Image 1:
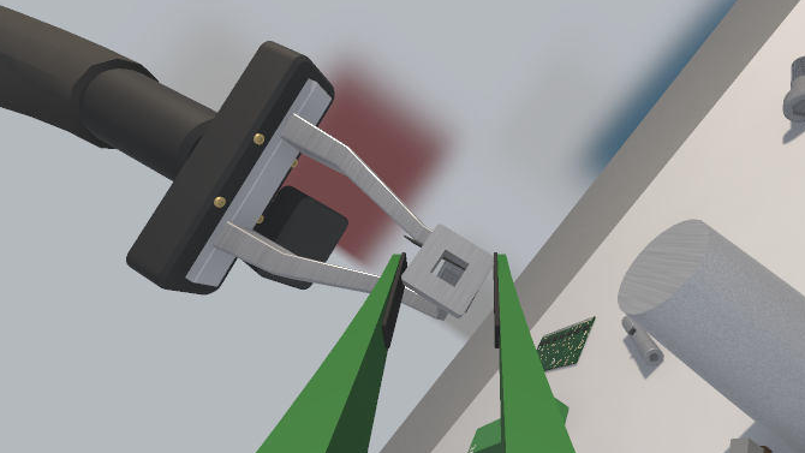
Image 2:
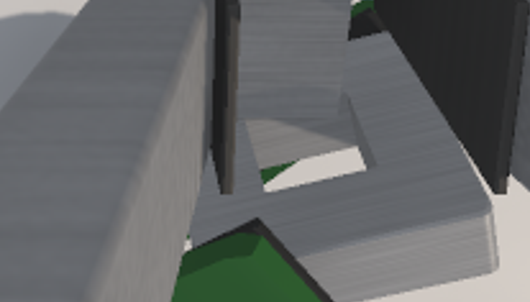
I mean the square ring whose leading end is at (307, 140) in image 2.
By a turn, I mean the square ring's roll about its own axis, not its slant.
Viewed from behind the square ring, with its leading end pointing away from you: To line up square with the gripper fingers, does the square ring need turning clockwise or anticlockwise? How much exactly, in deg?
30° anticlockwise
